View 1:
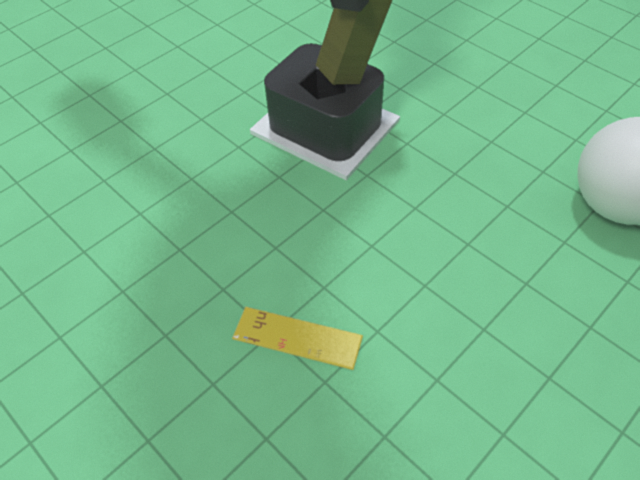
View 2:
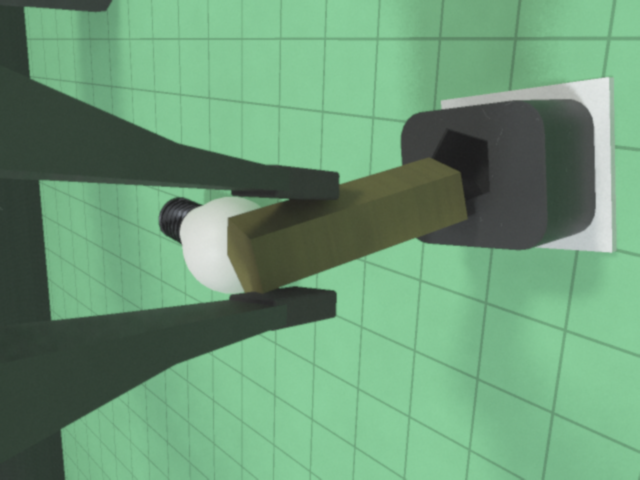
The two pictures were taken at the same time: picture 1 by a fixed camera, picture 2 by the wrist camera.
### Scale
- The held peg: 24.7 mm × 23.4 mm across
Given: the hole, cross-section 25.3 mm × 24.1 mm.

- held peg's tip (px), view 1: x=339, y=70
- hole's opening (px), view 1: x=324, y=82
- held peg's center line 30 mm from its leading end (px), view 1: x=357, y=21
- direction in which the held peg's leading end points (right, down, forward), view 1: [-0.27, 0.57, 0.78]
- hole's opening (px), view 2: x=459, y=168
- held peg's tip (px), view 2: x=442, y=194
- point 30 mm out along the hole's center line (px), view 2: x=398, y=176
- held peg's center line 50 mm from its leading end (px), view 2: x=311, y=238
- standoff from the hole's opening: 4.3 mm
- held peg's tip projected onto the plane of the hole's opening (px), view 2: x=450, y=192
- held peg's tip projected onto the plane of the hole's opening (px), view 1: x=339, y=77

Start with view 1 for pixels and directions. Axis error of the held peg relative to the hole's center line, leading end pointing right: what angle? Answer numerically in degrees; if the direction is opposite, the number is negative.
-16

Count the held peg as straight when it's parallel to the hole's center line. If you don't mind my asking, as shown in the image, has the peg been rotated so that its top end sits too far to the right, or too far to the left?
Its top end sits 16° too far to the right.

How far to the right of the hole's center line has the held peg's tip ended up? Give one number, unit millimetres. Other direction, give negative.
+7.8

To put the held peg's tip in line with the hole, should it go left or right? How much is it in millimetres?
left, 7.8 mm

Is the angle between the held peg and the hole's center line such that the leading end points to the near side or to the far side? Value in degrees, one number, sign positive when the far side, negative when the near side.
0

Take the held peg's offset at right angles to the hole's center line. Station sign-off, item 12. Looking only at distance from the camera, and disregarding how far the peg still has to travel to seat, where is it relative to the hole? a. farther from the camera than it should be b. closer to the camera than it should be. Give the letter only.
a

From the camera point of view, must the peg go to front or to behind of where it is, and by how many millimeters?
To front, 4.4 mm

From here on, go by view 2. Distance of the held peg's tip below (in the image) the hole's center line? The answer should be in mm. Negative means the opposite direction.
+7.5

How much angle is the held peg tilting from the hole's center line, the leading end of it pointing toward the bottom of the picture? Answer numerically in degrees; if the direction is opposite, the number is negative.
-7

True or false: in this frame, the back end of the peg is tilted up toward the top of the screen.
False
